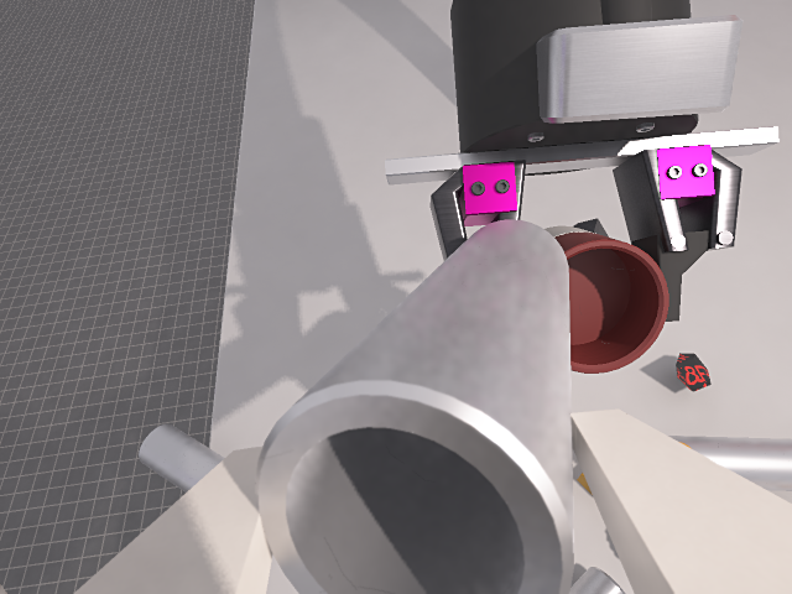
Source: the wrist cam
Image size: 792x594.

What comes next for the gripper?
Swing the grasped part's rear end 18° right and 3° toward the top of the picture, pivoting on its tip. Move the grasped part 31 mm right and 12 mm toward the bottom of the picture. Then slide it straight in.

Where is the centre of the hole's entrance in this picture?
(599,309)

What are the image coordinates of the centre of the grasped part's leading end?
(510,275)

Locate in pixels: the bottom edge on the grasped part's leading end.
(507,327)

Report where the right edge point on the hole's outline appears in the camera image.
(660,309)

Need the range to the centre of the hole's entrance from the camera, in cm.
17.7 cm

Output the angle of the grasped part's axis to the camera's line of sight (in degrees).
15

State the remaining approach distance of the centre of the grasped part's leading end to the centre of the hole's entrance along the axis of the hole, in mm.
6 mm

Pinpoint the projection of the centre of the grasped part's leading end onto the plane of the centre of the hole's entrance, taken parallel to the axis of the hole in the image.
(506,271)

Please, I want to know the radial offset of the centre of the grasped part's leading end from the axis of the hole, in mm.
33
